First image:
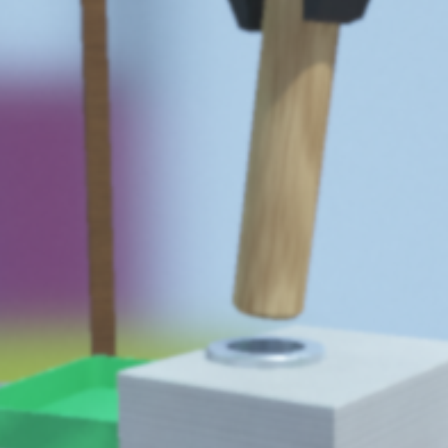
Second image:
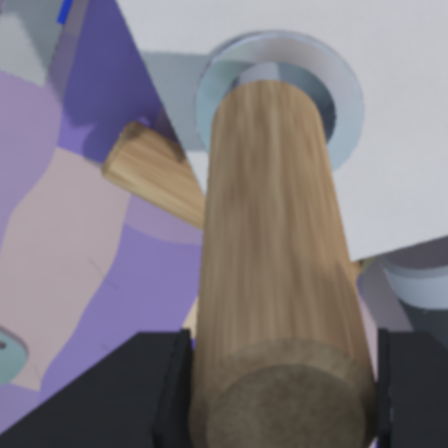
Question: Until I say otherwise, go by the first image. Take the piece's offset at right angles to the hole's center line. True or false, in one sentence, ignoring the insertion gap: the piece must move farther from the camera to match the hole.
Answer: False, it must not move farther from the camera.
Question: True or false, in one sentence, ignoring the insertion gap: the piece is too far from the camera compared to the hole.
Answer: True, it is too far from the camera.
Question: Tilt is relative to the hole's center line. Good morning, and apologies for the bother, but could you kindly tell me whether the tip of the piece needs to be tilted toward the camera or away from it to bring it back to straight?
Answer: Toward
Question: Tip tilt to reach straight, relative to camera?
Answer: 3° toward the camera.
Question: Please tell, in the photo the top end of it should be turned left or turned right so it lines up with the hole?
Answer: left
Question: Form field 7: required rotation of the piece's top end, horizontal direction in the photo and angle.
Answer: Left, 7°
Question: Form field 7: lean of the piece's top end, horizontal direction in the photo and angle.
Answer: Right, 7°
